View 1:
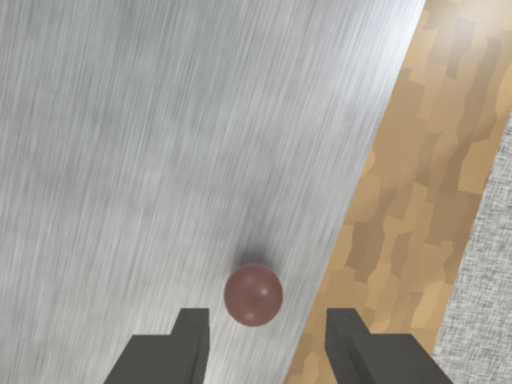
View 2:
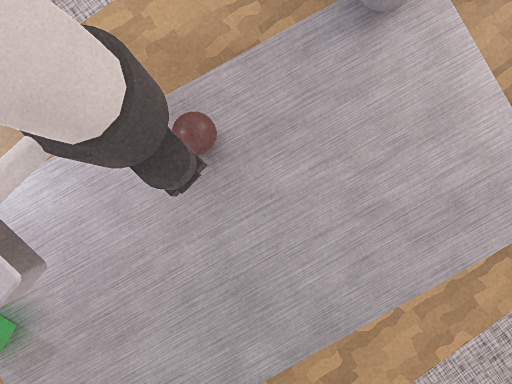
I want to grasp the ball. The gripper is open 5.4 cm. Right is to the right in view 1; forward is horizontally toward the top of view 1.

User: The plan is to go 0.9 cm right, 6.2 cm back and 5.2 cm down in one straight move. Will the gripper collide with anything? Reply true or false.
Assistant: false
